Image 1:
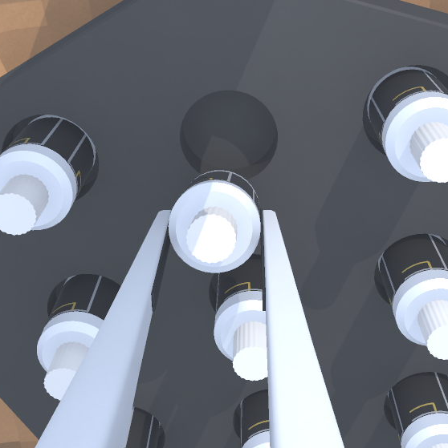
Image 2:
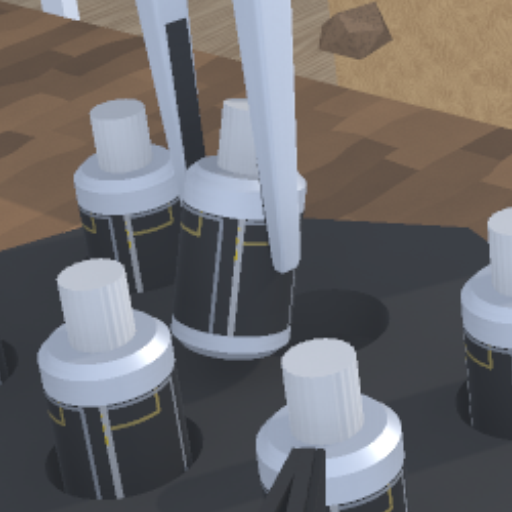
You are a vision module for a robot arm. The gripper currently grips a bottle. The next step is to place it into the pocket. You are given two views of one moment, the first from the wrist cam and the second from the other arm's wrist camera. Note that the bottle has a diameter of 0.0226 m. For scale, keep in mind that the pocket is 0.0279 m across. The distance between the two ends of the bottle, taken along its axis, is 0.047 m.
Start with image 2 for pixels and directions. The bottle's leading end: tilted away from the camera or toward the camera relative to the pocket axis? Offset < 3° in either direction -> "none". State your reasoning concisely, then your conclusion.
If it were straight, the bottle would be seen about 60° from end-on
It's seen about 70° from end-on
Its tail end leans 70 - 60 = 10° away from the camera, so its leading end points toward the camera
So: Toward

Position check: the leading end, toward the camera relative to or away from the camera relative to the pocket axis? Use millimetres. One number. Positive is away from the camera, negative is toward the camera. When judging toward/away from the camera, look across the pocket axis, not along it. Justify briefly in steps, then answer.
Image 2: leading end at [229, 342], pocket at [320, 323]
Image 1: leading end at [220, 208], pocket at [228, 137]
Let g be the gap along the axis, d the offset away from image 2's camera, and s the offset to the right in image 2
s ≈ -17.9 mm
In image 2 it looks -1.2 mm out along the axis: 0.87 g + 0.5 d + 0.02 s = -1.2
In image 1 it looks -0.8 mm across the axis (right is positive): -0.87 d + 0.5 s = -0.8
Solving: g = 4.4 mm, d = -9.4 mm
So: -9.4

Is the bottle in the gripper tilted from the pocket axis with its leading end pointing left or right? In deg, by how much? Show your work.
Leading end at [229, 342]
30 mm back along its center line: [245, 191]
If it were straight, that would be at [208, 202]
The difference has a component of 37.5 px right
At about 5.43 px/mm, that's 37.5 / 5.43 = 6.9 mm
Its tail end leans asin(6.9 / 30) = 13° that way, so its leading end points left
So: 13° left

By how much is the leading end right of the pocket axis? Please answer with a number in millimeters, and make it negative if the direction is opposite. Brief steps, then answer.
Leading end at [229, 342], pocket at [320, 323]
Gap along the axis ≈ 4.3 mm
Pushed straight in, it lands at [232, 361]
Its miss has a component of 92.2 px left
Scale that way ≈ 5.14 px/mm
Offset = 92.2 / 5.14 = 17.9 mm
So: -17.9
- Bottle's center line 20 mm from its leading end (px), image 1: [217, 219]
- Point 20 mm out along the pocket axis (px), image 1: [226, 163]
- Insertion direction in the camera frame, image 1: [0.00, -0.42, 0.91]
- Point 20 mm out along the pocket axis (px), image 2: [309, 234]
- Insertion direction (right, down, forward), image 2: [0.07, 0.90, 0.42]
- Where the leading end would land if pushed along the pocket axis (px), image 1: [221, 202]

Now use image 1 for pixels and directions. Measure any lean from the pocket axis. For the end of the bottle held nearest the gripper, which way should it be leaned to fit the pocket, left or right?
right

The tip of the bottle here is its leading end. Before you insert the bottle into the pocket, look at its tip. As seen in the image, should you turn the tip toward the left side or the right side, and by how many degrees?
The left side, 2 degrees
